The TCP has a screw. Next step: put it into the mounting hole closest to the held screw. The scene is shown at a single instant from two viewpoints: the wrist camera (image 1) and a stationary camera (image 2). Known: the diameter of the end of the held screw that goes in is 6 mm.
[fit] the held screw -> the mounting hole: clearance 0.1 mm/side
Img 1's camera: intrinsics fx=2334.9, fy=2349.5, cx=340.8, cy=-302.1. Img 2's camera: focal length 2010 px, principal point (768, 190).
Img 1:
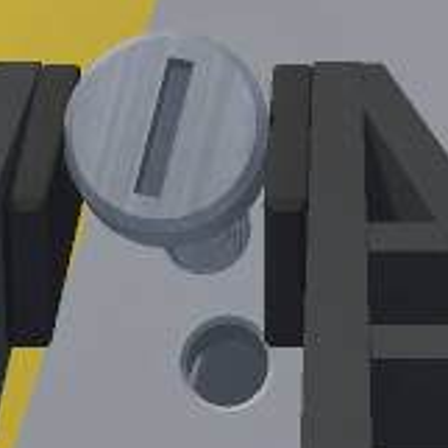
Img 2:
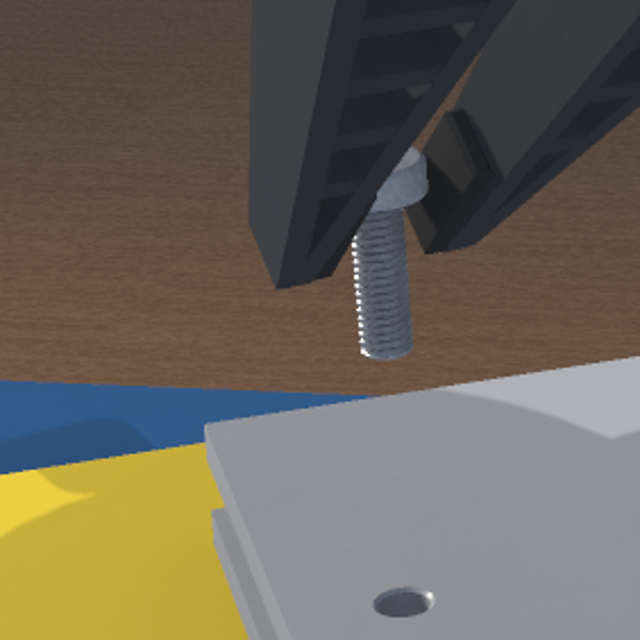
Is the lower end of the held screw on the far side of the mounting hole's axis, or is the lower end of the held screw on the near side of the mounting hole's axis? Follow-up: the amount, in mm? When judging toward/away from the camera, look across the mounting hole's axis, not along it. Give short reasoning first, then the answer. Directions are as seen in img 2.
Img 2: bottom at (387, 349), mounting hole at (403, 602)
Img 1: bottom at (205, 229), mounting hole at (227, 363)
Let g be the gap along the axis, d the offset away from img 2's camera, and s the offset to the right in img 2
s ≈ -0.4 mm
In img 2 it looks 27.8 mm out along the axis: 0.88 g + 0.48 d = 27.8
In img 1 it looks 8.2 mm out along the axis: 0.24 g + 0.76 d - 0.6 s = 8.2
Solving: g = 31.3 mm, d = 0.6 mm
Answer: far side, 0.6 mm
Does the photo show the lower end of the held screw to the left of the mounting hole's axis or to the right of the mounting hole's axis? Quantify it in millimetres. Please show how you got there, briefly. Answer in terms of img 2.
Bottom at (387, 349), mounting hole at (403, 602)
Gap along the axis ≈ 31.4 mm
Pushed straight in, it lands at (400, 599)
Its miss has a component of 3.6 px left
Scale that way ≈ 8.75 px/mm
Offset = 3.6 / 8.75 = 0.4 mm
Answer: left, 0.4 mm
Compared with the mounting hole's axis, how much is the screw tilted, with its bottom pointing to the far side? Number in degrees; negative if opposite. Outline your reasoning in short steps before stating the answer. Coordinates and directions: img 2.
Bottom at (387, 349)
10 mm back along its center line: (380, 267)
If it were straight, that would be at (382, 265)
The difference has a component of 1.9 px to the near side
At about 3.05 px/mm, that's 1.9 / 3.05 = 0.6 mm
Its top leans asin(0.6 / 10) = 3° that way, so its bottom points to the far side
Answer: 3
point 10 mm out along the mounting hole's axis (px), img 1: (221, 329)
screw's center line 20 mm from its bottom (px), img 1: (170, 141)
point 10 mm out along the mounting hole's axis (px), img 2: (399, 524)
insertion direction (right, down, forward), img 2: [-0.01, 0.95, 0.31]
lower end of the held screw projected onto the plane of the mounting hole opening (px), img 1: (227, 352)
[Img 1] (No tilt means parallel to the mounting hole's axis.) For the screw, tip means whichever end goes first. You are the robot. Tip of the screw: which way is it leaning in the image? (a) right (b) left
a
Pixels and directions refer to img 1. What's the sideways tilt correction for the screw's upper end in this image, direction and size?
Right, 3°
